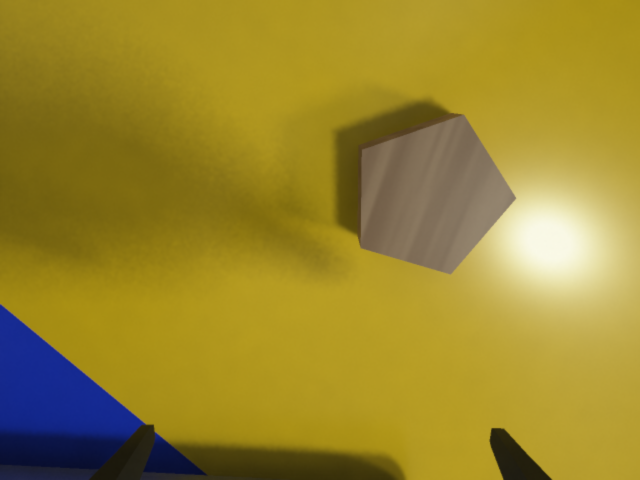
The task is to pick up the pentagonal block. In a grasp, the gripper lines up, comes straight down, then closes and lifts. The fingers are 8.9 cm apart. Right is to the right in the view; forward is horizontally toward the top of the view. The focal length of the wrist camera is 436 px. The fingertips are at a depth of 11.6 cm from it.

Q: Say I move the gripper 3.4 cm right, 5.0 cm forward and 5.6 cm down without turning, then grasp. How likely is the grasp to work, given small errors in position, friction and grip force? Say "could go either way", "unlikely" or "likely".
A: likely

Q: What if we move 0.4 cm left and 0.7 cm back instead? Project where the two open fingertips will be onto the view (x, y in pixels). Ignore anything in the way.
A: (143, 451) and (473, 455)

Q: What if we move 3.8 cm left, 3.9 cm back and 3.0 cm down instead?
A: (93, 456) and (340, 459)

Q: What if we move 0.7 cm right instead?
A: (181, 430) and (516, 434)
